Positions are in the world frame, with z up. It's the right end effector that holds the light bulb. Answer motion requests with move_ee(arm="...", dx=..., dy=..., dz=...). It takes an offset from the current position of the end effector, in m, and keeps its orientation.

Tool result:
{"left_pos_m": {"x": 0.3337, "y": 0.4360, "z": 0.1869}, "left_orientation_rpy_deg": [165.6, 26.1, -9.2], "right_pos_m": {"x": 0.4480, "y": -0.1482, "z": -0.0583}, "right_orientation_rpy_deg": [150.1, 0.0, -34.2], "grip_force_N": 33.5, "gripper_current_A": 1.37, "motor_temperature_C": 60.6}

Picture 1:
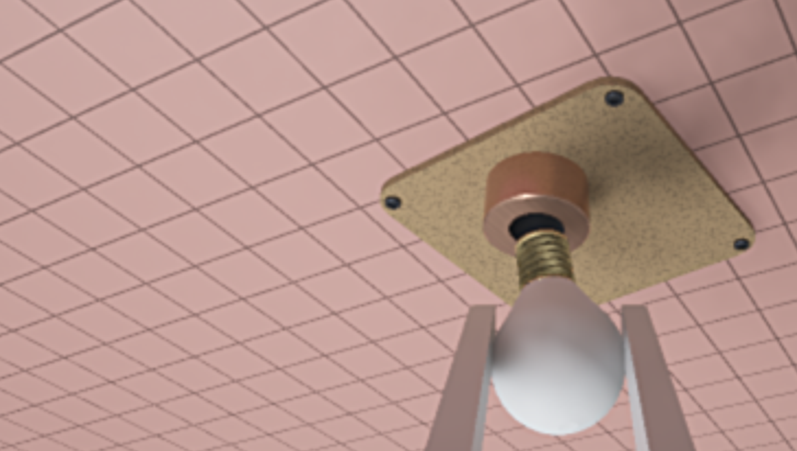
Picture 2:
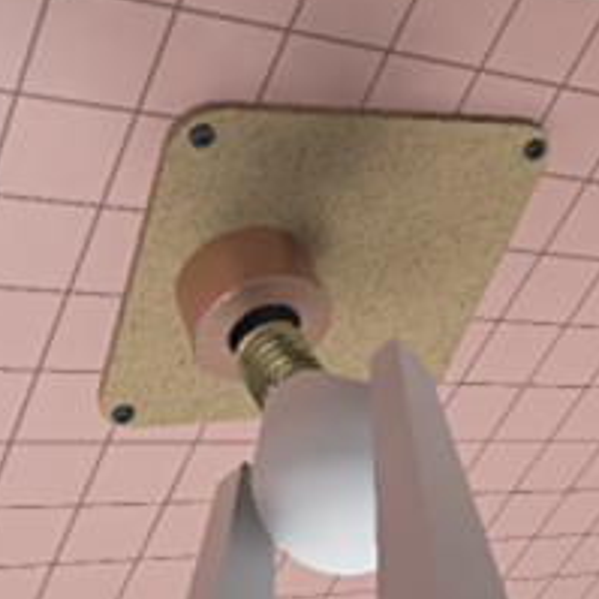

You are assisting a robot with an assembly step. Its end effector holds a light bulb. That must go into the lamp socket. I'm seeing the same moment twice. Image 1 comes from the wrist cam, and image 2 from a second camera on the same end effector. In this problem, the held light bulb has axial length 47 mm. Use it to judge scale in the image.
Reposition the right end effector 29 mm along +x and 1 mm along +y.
move_ee(arm="right", dx=0.0290, dy=0.0010, dz=0.0000)
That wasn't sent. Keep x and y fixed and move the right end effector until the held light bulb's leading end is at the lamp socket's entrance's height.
move_ee(arm="right", dx=0.0000, dy=0.0000, dz=-0.0090)
